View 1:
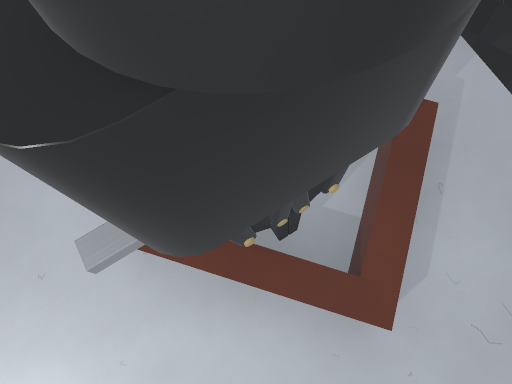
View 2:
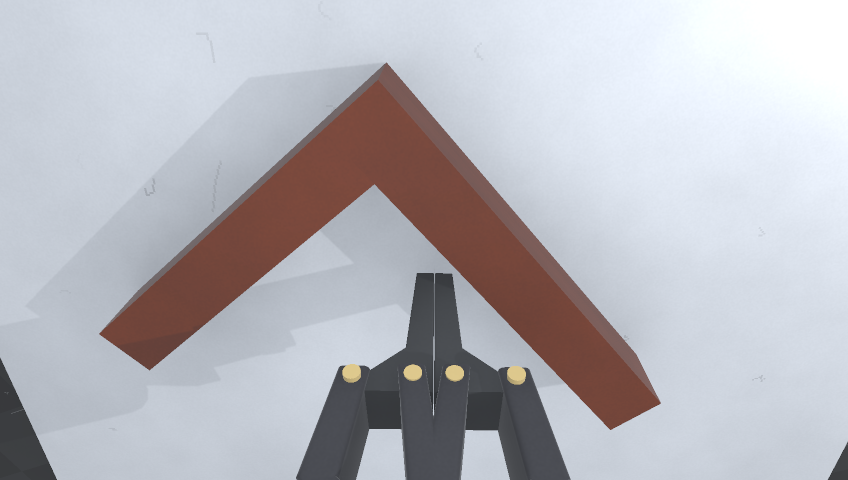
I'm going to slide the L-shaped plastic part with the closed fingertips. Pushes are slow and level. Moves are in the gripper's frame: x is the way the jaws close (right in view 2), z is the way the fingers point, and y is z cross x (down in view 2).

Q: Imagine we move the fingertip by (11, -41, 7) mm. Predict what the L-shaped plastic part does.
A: It slides, and turns counterclockwise by about 20° (seen from above).

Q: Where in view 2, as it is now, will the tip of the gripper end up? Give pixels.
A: (472, 168)
